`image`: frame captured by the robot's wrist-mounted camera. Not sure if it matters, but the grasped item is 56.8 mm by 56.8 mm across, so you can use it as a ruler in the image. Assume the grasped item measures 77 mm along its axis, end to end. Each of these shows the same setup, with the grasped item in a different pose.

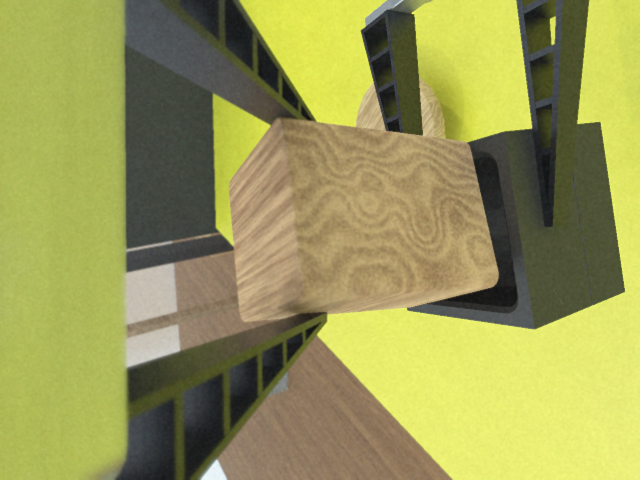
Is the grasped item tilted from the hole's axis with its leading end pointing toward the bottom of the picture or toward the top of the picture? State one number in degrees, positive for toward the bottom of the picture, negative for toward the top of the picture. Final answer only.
10
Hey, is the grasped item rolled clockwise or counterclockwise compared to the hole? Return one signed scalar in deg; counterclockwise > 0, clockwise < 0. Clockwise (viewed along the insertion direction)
14
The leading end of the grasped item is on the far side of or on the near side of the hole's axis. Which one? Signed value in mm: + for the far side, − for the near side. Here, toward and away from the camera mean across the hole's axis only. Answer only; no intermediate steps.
0
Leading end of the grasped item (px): (433, 230)

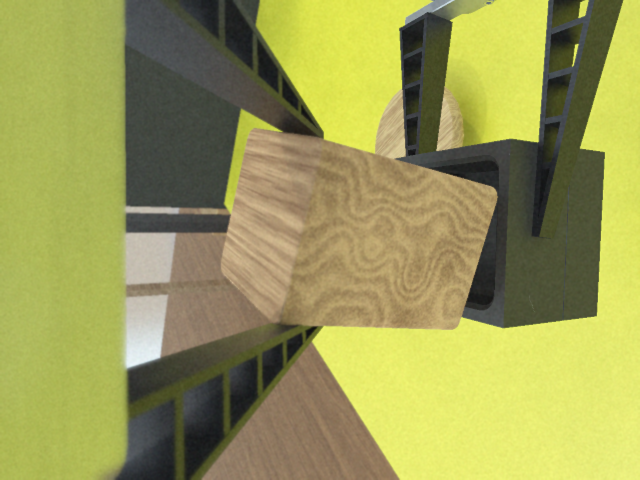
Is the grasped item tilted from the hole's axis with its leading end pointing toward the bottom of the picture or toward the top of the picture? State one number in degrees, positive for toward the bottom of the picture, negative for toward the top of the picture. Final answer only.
7
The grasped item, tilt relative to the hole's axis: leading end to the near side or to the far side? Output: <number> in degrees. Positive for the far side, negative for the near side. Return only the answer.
4
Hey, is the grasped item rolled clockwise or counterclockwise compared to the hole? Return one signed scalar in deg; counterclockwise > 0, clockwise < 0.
-12
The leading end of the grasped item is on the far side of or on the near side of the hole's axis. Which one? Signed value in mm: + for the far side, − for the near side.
-4
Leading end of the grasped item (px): (426, 243)

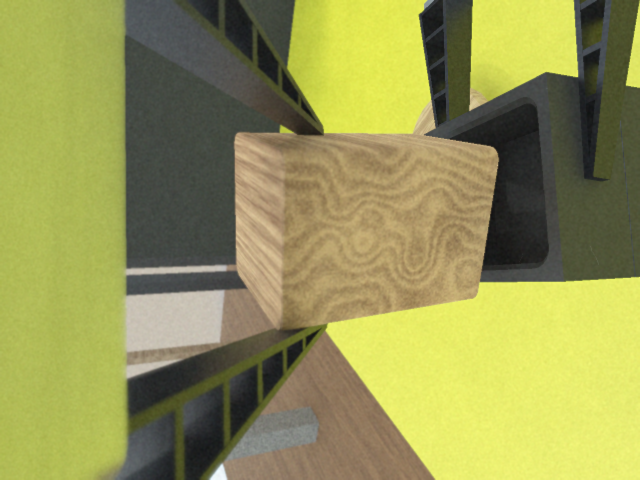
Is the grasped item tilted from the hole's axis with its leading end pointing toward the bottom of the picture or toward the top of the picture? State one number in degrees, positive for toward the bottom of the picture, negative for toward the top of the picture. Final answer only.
-4
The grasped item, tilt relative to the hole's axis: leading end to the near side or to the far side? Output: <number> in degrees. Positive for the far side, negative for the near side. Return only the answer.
1
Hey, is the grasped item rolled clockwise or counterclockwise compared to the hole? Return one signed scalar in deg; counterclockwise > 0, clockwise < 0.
-22
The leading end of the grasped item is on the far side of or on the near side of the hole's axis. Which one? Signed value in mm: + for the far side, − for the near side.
6
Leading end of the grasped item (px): (438, 210)

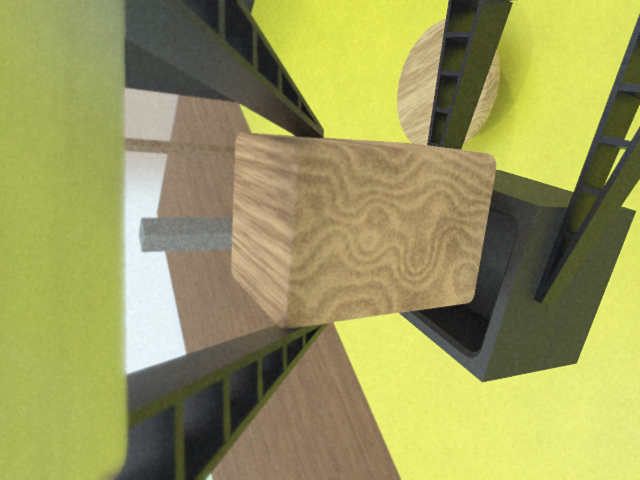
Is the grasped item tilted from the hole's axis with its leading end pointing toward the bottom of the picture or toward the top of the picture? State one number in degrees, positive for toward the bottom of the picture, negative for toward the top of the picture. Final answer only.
-2
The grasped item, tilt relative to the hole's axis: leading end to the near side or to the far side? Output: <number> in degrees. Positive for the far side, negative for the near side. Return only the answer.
0
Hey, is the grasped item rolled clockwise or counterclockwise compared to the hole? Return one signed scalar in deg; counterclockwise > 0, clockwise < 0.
6
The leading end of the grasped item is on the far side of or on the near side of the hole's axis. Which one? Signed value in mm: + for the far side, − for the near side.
-3
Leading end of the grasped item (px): (433, 217)

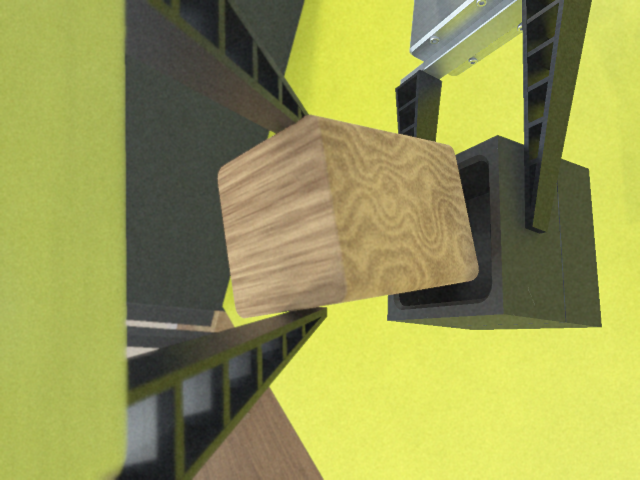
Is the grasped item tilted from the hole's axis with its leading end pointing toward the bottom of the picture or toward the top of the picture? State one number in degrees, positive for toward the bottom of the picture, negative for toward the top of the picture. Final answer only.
-8
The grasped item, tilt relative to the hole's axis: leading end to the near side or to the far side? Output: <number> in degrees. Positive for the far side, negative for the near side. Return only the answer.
19
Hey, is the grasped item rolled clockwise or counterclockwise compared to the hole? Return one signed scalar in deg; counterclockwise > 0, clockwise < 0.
2
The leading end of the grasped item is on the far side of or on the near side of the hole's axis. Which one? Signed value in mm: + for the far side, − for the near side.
4
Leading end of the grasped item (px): (409, 224)

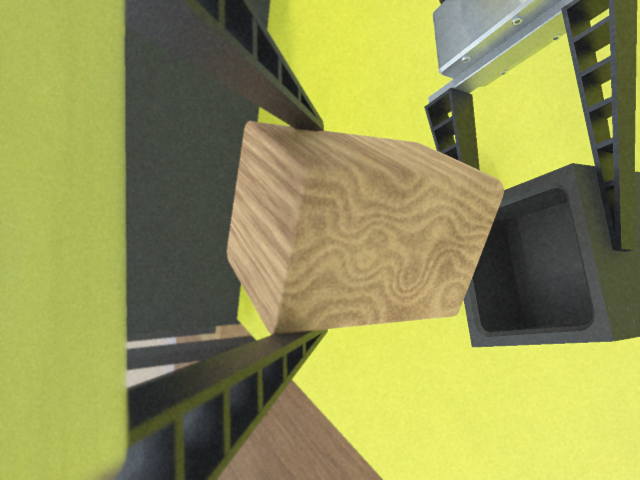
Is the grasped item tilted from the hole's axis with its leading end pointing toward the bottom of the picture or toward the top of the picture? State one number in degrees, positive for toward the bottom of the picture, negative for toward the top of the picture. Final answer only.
0
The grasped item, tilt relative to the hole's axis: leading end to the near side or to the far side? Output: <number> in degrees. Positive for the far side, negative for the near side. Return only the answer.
-1
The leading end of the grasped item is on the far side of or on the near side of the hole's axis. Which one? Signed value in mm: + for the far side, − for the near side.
4
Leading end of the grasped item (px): (433, 225)

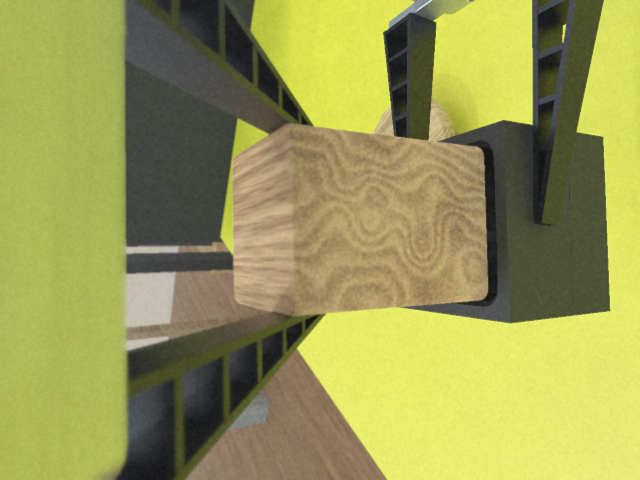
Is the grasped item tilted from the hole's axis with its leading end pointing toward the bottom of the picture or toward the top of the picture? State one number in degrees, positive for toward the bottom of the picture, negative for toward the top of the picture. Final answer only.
0
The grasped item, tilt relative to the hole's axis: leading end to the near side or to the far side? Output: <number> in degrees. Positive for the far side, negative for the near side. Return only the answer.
0
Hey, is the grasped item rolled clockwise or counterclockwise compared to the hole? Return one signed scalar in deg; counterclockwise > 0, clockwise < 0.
0
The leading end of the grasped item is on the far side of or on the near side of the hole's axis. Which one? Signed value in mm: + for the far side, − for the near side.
0
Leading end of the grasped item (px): (433, 227)

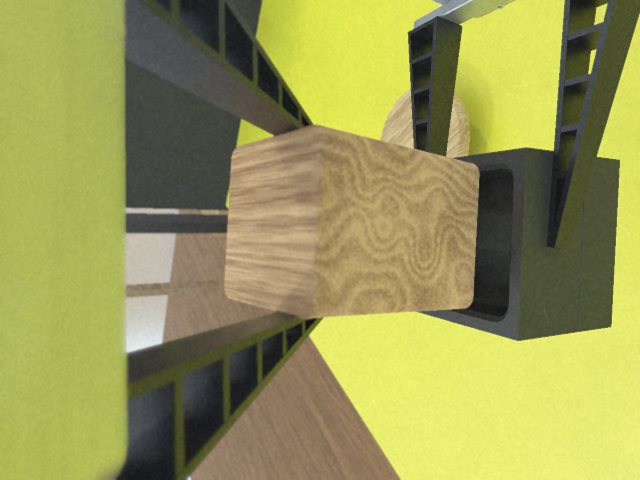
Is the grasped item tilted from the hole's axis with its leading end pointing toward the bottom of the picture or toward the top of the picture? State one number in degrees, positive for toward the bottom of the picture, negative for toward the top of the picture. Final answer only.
3
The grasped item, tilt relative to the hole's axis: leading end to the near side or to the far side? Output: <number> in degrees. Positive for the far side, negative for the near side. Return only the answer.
10
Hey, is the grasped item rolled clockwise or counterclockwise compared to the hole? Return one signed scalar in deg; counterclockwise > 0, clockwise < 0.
2
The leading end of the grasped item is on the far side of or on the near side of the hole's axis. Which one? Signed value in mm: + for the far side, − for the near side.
6
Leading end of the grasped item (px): (419, 234)
